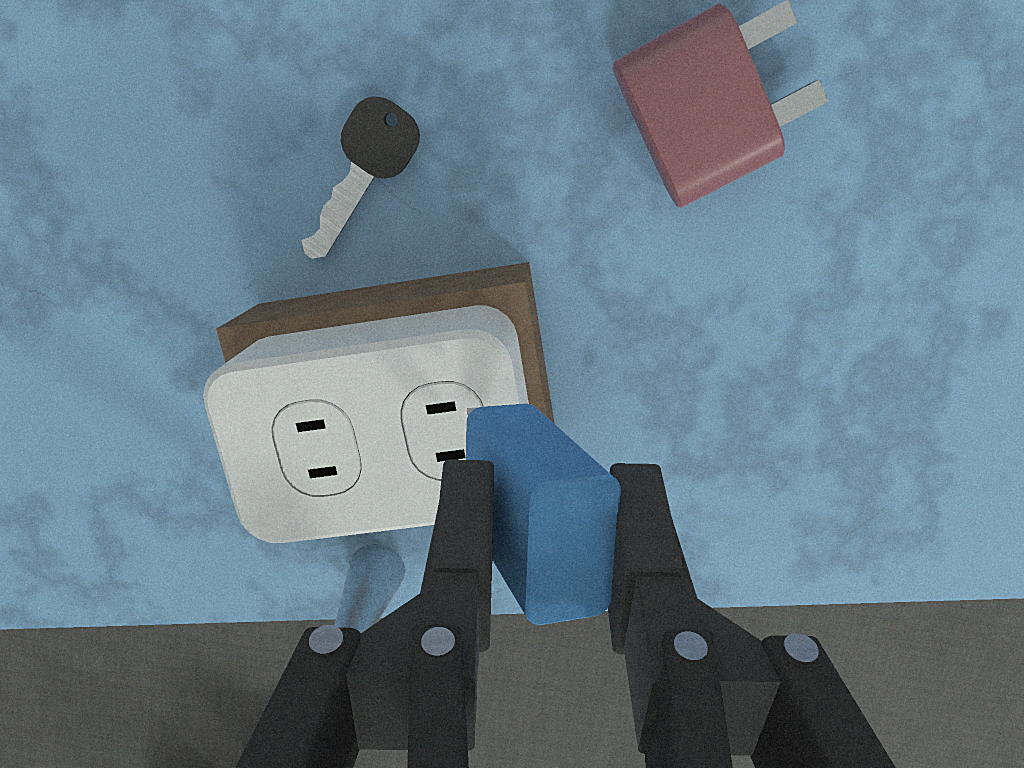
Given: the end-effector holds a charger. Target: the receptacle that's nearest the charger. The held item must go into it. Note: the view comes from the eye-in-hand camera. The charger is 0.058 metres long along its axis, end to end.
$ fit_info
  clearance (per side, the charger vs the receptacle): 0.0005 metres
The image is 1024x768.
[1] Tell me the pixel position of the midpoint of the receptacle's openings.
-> (445, 432)

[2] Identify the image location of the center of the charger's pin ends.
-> (479, 435)

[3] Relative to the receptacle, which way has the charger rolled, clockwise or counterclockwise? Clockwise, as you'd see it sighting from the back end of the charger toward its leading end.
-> clockwise

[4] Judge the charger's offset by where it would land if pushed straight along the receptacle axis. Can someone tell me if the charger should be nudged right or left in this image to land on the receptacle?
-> It should be nudged left.

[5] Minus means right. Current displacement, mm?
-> -7.9 mm

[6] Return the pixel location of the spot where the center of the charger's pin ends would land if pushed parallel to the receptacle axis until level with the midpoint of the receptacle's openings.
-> (483, 419)

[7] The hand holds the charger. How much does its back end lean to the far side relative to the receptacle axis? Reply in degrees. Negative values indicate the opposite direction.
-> -8

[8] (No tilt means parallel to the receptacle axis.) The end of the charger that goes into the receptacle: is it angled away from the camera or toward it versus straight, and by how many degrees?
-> Away from the camera, 8°

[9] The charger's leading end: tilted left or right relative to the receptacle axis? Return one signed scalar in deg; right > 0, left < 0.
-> -20

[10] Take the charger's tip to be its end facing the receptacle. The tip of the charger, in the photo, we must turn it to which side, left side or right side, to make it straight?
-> right

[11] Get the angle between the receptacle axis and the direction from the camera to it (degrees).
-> 23 degrees

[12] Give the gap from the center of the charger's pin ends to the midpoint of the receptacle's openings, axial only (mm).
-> 10.6 mm

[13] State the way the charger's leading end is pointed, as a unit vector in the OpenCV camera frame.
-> [-0.31, -0.27, 0.91]

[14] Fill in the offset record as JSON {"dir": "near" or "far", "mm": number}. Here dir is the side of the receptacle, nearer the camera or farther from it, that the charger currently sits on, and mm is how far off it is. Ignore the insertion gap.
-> {"dir": "near", "mm": 6.0}

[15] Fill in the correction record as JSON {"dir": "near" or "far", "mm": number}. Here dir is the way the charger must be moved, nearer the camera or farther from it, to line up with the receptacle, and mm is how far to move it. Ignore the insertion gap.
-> {"dir": "far", "mm": 6.0}
